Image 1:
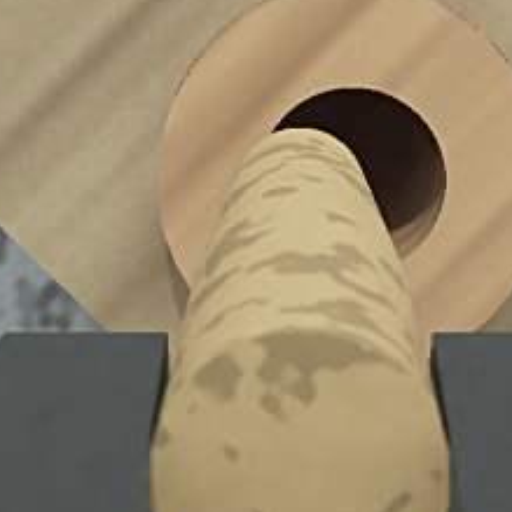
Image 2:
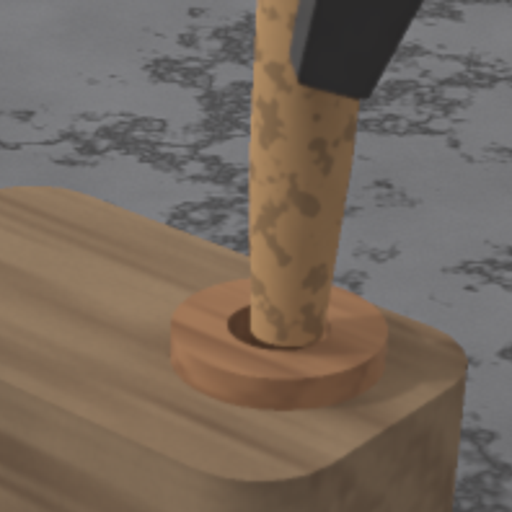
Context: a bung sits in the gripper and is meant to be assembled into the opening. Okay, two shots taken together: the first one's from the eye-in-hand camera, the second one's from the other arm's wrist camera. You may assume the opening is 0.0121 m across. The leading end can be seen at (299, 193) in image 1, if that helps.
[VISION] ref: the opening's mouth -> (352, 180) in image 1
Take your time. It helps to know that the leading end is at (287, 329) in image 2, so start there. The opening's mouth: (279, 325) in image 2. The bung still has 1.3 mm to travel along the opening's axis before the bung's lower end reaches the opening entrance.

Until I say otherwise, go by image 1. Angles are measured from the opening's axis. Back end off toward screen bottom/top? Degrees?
Toward screen bottom, 2°
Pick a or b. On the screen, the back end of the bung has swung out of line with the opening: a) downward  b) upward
a
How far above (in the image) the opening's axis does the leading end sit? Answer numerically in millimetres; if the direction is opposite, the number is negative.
-1
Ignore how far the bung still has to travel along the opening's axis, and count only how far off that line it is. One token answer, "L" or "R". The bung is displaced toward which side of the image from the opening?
L
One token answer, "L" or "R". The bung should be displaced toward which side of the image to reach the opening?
R
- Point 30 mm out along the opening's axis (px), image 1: (369, 325)
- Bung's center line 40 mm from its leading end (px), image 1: (299, 463)
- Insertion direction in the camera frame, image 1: [0.00, -0.04, 1.00]
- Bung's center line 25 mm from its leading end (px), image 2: (304, 115)
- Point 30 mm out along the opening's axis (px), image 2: (288, 69)
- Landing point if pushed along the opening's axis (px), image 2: (286, 339)
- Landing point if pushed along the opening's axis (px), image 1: (299, 188)
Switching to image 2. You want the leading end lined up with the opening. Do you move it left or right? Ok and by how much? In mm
Left, 1 mm
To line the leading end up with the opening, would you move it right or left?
Left
